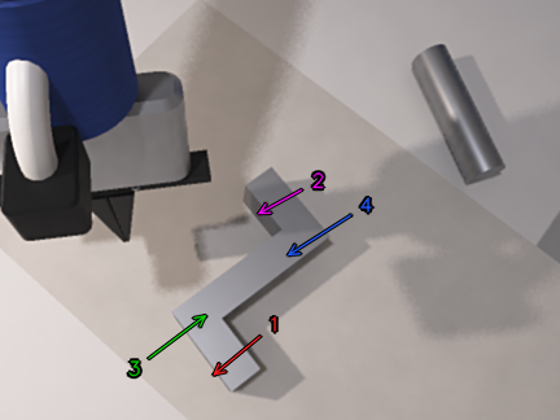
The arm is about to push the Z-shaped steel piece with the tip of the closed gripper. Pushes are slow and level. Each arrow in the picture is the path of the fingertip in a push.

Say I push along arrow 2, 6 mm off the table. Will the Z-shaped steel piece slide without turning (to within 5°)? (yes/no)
no

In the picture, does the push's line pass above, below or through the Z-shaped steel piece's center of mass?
Above it

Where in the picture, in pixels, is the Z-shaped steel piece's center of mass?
[250, 278]

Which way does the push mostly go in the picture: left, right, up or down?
left

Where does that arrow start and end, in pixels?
From [301, 189] to [259, 213]
